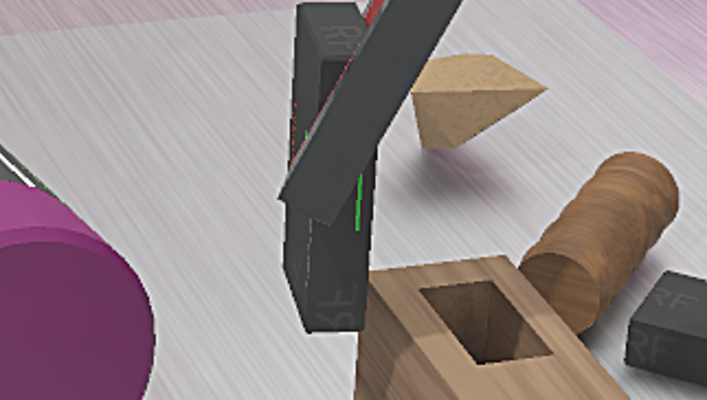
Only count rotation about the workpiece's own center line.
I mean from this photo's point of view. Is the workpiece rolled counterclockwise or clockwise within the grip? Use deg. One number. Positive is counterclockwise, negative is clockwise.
20
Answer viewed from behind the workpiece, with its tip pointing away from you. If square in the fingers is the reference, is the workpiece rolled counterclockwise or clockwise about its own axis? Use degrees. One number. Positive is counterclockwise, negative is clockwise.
20
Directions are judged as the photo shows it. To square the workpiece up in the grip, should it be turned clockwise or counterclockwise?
clockwise
